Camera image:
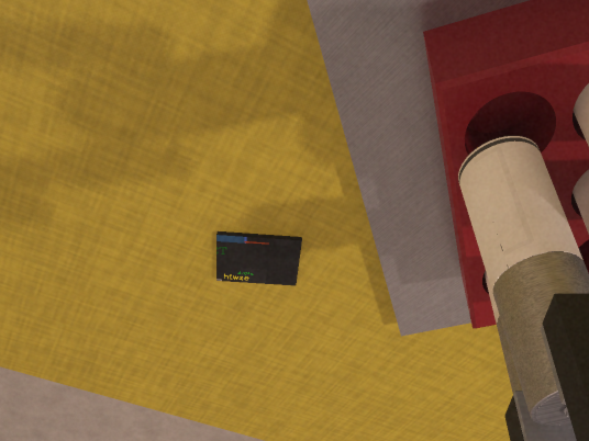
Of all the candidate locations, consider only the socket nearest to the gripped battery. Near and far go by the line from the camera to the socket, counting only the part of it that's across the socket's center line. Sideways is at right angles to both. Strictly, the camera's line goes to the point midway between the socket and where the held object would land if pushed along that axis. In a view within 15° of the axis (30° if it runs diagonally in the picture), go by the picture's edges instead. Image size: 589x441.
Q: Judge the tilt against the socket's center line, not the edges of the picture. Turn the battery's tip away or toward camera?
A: away

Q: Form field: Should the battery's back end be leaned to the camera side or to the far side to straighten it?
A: The back end should be leaned 10° to the camera side.

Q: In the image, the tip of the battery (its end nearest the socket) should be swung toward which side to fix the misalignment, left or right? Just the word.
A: right

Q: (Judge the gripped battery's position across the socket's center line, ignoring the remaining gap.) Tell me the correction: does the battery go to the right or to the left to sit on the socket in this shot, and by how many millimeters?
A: To the right, 5.1 millimeters

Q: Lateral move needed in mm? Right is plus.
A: 5.1 mm
